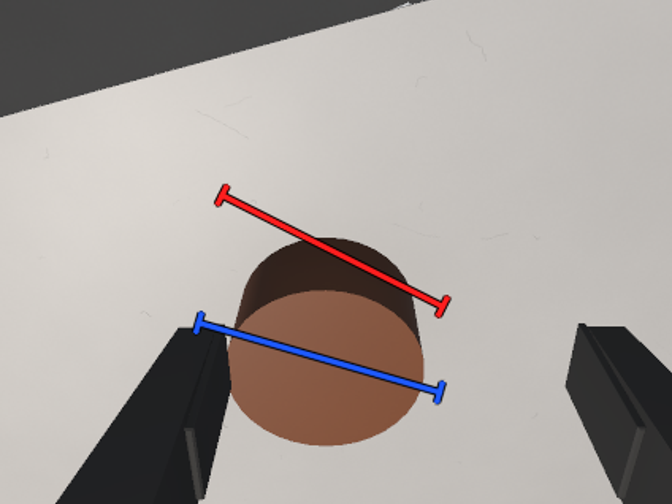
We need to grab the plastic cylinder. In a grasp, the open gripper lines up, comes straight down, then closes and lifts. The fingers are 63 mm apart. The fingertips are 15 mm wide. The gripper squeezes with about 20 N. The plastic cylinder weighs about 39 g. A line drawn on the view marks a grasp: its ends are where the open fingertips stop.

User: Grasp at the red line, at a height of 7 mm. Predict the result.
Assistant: It slips out as the fingers close.
